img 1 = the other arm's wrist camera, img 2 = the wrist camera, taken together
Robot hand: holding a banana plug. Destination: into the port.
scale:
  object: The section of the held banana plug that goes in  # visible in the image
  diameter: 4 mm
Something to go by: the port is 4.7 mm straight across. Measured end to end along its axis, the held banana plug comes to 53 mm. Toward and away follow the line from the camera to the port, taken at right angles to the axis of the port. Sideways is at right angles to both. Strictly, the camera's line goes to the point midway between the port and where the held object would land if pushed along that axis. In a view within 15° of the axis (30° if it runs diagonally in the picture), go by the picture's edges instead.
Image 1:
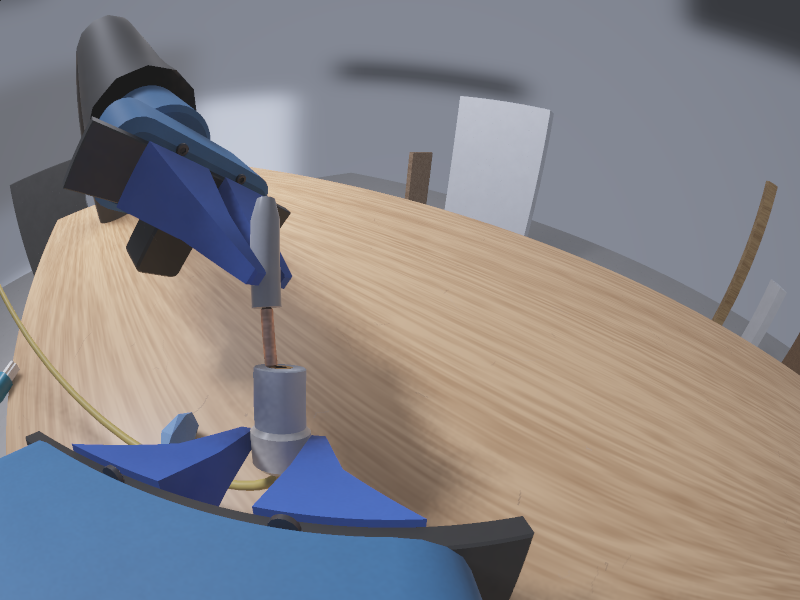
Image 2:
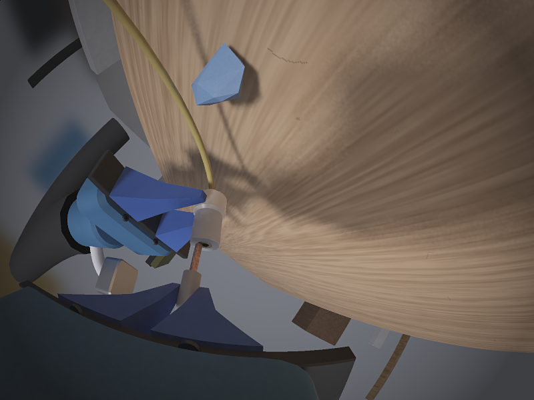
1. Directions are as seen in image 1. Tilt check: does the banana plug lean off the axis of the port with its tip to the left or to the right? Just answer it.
right
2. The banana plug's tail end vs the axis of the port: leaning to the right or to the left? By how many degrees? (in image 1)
left, 7°
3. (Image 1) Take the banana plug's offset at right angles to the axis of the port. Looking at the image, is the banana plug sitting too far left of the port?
Yes
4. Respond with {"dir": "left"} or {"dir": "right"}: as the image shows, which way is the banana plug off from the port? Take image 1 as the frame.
{"dir": "left"}
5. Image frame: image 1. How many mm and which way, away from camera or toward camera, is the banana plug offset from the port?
1.6 mm toward the camera.
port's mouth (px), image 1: (279, 367)
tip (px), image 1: (271, 366)
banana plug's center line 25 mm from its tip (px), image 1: (265, 284)
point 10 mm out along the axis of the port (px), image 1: (280, 335)
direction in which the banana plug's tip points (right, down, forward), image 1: [0.08, 1.00, -0.05]
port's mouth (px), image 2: (204, 244)
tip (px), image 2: (199, 244)
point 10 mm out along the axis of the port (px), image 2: (202, 261)
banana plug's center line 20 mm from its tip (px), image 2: (191, 277)
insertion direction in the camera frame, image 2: [-0.04, -0.79, 0.61]
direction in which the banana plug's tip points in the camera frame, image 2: [0.01, -0.72, 0.69]
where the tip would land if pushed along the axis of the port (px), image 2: (199, 243)
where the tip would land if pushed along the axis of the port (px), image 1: (271, 367)
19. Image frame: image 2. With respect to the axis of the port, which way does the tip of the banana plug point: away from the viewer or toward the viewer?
away
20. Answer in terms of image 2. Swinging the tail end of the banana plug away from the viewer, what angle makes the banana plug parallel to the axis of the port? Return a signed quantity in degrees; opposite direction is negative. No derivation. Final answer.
+5
